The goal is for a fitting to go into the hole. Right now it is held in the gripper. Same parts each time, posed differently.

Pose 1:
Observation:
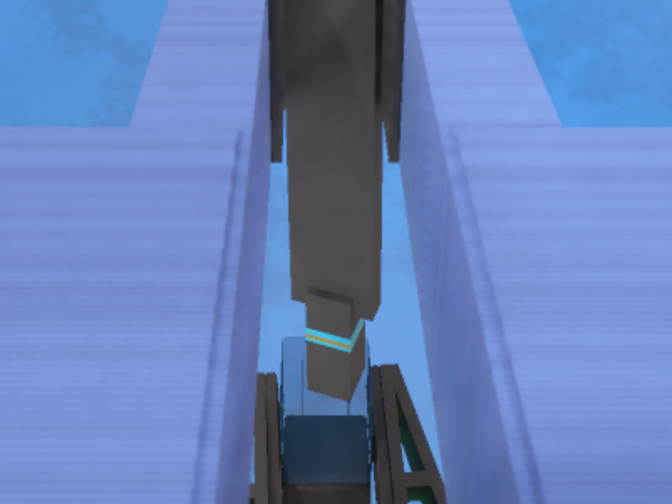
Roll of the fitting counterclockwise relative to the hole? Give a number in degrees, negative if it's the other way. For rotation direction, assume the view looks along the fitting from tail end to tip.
-21

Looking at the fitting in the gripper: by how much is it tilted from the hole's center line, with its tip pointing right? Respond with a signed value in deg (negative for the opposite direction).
1

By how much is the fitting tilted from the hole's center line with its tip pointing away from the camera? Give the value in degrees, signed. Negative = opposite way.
-1

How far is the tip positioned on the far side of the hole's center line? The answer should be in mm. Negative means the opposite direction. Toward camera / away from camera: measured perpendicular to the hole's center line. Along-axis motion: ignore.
-2.2

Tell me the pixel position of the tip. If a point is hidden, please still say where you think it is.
x=336, y=380

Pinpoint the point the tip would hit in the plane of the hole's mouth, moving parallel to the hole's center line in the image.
x=336, y=381

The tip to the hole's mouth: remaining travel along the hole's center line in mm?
0.2 mm

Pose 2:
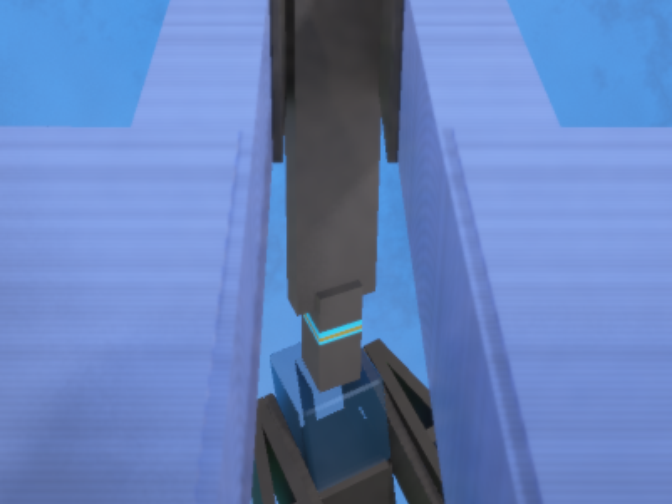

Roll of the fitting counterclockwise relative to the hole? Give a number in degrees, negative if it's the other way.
-1

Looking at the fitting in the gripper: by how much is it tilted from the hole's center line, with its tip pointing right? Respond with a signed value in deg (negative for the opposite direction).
-6

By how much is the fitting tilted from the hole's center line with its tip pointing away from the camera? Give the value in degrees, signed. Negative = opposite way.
3

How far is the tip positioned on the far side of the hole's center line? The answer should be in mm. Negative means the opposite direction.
-1.6

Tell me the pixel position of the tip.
x=330, y=369

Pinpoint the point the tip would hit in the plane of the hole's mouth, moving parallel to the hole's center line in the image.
x=331, y=373

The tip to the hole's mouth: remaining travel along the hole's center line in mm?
0.6 mm

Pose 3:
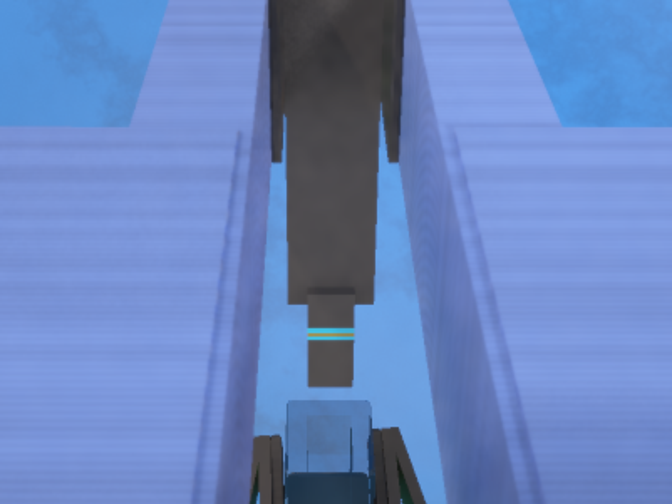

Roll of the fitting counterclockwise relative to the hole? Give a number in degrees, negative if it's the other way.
0

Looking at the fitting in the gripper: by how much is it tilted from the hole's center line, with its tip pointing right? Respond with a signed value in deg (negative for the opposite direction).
0

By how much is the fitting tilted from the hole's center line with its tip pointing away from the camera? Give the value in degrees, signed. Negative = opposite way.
0

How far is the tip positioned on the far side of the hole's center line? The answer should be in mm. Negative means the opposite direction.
0.0

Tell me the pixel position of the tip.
x=329, y=369

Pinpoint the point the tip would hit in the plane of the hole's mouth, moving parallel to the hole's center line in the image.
x=329, y=434

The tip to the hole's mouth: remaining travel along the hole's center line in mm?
12.6 mm

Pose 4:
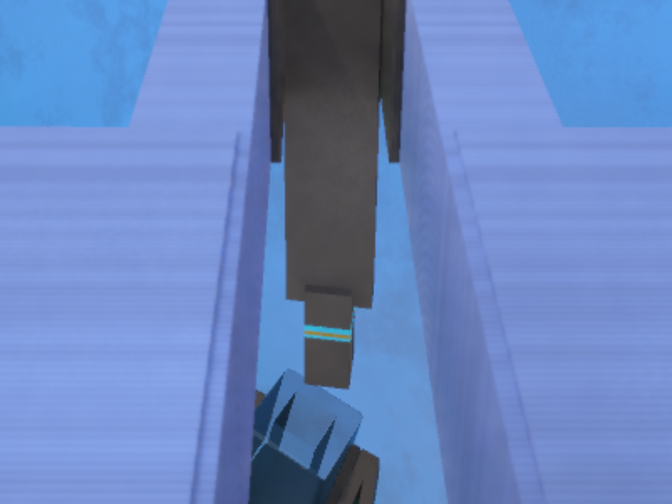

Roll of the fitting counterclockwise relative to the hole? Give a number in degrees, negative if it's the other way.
20

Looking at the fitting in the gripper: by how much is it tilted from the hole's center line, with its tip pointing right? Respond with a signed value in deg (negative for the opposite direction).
13

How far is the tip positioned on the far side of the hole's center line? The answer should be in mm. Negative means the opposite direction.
5.7

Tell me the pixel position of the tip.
x=329, y=369

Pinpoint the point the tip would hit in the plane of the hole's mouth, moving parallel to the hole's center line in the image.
x=323, y=389

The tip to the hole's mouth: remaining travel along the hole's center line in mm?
4.0 mm

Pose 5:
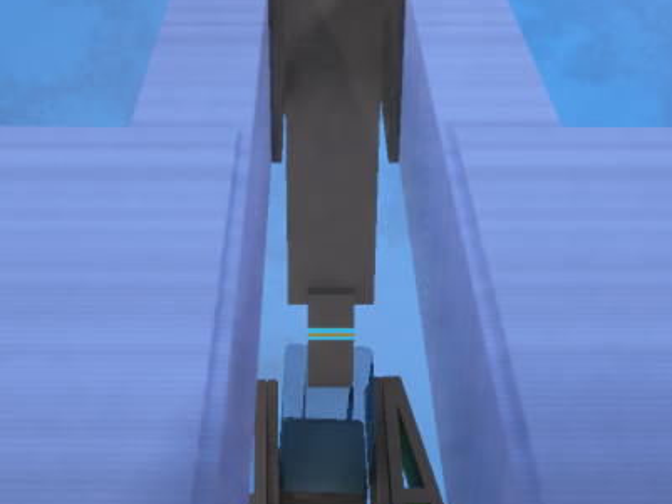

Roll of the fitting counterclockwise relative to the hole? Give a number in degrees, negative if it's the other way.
0

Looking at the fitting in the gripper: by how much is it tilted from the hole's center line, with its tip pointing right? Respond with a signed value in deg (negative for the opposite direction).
3

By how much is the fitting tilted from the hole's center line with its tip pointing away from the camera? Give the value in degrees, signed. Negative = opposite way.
-3

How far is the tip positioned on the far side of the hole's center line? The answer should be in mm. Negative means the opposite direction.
1.4

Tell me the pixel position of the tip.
x=329, y=369

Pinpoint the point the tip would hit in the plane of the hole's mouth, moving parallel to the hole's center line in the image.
x=329, y=372

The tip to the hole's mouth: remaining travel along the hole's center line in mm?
0.5 mm

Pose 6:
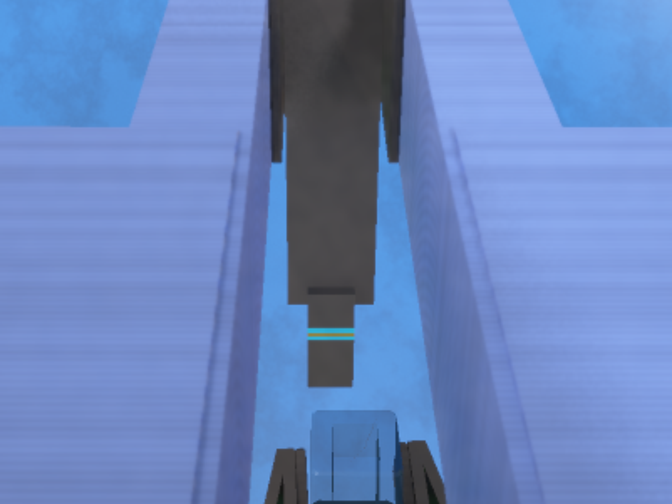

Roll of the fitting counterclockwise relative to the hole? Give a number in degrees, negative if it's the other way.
0

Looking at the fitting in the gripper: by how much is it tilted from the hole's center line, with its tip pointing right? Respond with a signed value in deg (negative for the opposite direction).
0

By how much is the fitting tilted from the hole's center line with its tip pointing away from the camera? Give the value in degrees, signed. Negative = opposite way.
11

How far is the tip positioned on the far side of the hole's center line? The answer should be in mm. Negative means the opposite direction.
-0.4

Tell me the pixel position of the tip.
x=329, y=369

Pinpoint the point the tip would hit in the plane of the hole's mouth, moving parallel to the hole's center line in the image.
x=329, y=441

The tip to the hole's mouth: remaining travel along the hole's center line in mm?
11.5 mm

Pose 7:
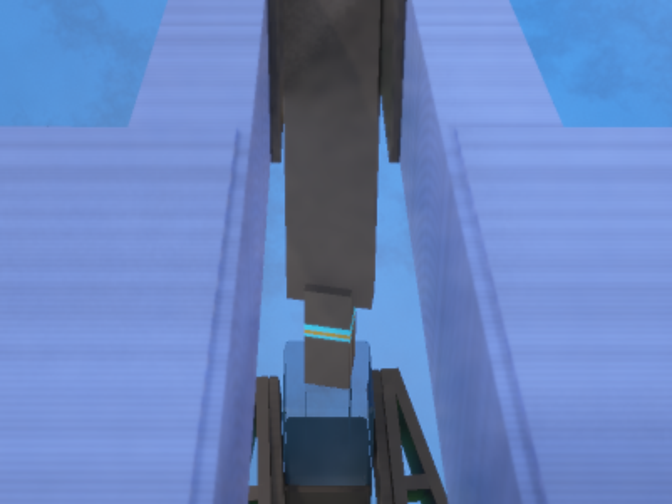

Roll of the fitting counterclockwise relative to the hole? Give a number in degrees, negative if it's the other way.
-10

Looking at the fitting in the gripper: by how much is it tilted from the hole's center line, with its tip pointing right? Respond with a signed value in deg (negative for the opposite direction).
0

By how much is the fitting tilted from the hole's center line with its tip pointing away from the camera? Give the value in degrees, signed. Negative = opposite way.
0

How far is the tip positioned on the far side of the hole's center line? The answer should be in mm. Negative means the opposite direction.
-1.6

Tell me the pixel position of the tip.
x=330, y=369

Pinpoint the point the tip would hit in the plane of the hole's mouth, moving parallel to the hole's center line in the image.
x=330, y=382

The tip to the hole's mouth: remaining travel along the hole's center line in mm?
2.5 mm

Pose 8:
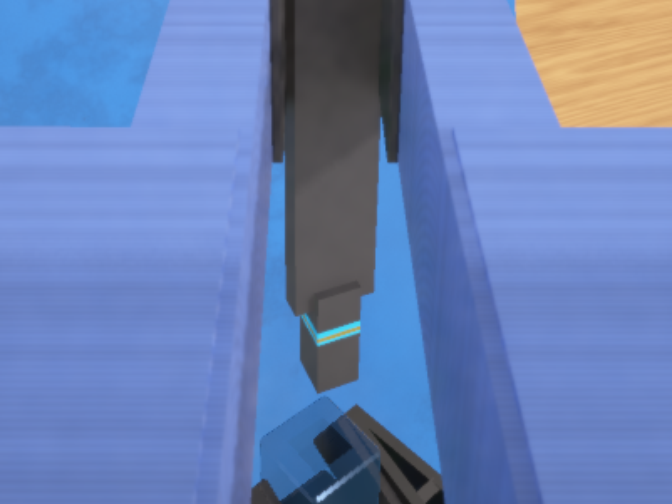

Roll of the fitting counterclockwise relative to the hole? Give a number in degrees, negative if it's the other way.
-16

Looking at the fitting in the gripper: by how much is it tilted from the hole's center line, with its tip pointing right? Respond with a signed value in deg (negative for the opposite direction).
0

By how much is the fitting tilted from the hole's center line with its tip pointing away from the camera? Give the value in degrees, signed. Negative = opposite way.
0

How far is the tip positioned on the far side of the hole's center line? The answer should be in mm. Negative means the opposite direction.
3.5

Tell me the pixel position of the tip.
x=328, y=371

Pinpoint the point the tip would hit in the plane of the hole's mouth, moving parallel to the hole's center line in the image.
x=328, y=423

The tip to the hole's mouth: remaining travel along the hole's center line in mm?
10.2 mm
